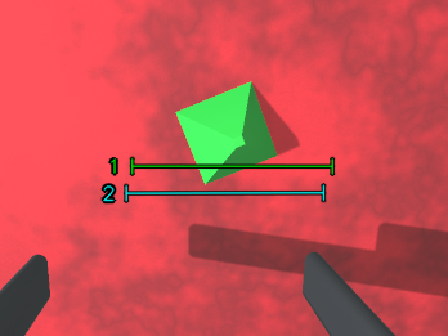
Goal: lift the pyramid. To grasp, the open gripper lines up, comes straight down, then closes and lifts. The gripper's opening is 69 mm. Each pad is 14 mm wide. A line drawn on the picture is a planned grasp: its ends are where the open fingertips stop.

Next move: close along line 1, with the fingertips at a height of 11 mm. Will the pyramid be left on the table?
Yes.
